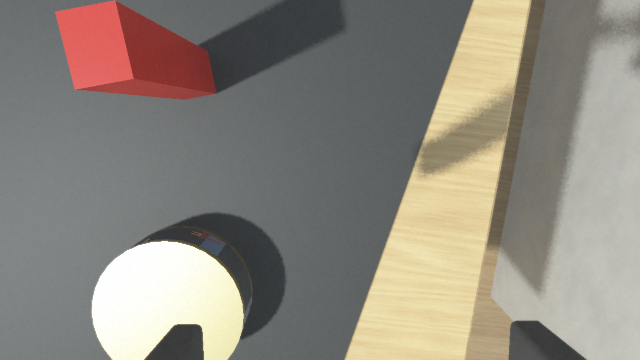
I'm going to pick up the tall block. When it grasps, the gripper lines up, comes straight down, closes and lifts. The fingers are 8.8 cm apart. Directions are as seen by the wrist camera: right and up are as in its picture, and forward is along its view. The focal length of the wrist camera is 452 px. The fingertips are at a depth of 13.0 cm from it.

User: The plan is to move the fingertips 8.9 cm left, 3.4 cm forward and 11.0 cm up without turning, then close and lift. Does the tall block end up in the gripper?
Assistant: Yes

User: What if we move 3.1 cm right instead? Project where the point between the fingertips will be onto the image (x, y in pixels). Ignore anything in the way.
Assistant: (463, 352)

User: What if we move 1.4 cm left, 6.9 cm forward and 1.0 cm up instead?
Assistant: (312, 271)

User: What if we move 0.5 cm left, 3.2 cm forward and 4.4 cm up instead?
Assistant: (335, 197)
